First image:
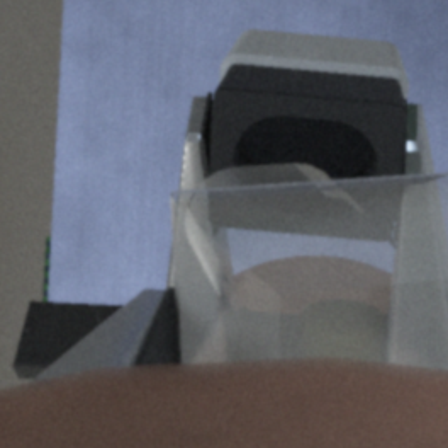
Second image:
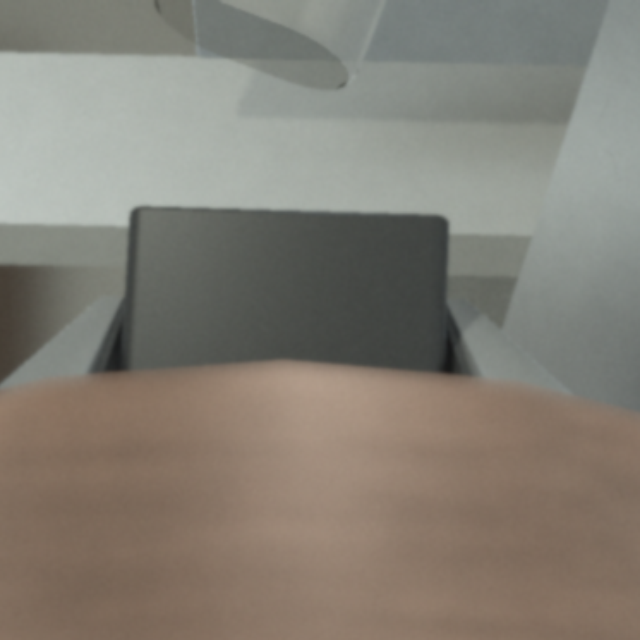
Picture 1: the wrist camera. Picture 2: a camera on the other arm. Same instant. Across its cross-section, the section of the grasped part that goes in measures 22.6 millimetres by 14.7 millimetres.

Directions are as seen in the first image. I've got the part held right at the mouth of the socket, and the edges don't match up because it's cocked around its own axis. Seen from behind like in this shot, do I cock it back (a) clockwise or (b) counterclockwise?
a
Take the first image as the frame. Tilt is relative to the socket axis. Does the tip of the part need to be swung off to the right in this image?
Yes.
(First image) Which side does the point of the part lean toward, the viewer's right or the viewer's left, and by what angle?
The viewer's left, 18°
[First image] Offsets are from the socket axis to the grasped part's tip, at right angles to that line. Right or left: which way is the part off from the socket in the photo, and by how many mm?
Left, 5 mm
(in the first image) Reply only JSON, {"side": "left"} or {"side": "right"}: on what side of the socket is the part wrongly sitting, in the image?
{"side": "left"}
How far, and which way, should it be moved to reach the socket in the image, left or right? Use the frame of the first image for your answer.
5 mm right
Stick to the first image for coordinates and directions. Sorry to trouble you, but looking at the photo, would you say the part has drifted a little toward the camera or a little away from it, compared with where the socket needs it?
away
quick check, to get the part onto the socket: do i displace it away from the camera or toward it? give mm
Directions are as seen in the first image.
toward the camera, 3 mm
